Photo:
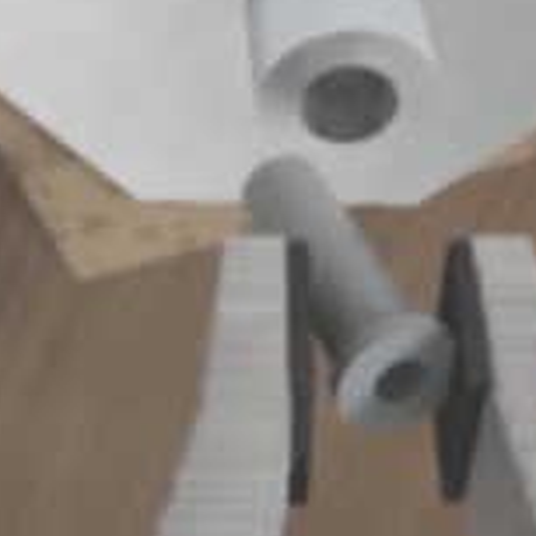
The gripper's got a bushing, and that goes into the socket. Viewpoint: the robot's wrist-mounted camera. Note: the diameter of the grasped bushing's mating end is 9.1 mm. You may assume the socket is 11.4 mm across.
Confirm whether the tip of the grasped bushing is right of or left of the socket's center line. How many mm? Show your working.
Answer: Leading end at [280, 190], socket at [348, 105]
Gap along the axis ≈ 8.8 mm
Pushed straight in, it lands at [274, 138]
Its miss has a component of 78.1 px left
Scale that way ≈ 8.85 px/mm
Offset = 78.1 / 8.85 = 8.8 mm
=> 8.8 mm left
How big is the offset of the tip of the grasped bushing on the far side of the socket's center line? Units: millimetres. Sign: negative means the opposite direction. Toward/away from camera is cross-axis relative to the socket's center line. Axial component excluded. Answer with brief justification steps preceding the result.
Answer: Leading end at [280, 190], socket at [348, 105]
Gap along the axis ≈ 8.8 mm
Pushed straight in, it lands at [274, 138]
Its miss has a component of 21.4 px farther from the camera
Scale that way ≈ 6.73 px/mm
Offset = 21.4 / 6.73 = 3.2 mm
=> +3.2
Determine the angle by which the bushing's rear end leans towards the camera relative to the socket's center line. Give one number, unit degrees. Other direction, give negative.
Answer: +7
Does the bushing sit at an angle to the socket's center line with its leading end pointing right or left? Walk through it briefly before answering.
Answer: Leading end at [280, 190]
30 mm back along its center line: [389, 363]
If it were straight, that would be at [305, 409]
The difference has a component of 89.4 px right
At about 10.77 px/mm, that's 89.4 / 10.77 = 8.3 mm
Its rear end leans asin(8.3 / 30) = 16° that way, so its leading end points left
=> Left
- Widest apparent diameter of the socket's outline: 101 px
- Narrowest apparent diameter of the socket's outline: 77 px
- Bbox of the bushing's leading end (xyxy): [241, 154, 319, 225]
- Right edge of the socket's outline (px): [398, 98]
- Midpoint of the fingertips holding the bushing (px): [372, 307]
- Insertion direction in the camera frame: [-0.06, -0.66, 0.75]
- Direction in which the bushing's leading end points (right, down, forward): [-0.32, -0.50, 0.80]
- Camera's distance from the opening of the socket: 15.2 cm
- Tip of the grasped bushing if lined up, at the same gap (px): [358, 157]
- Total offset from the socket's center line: 9.4 mm
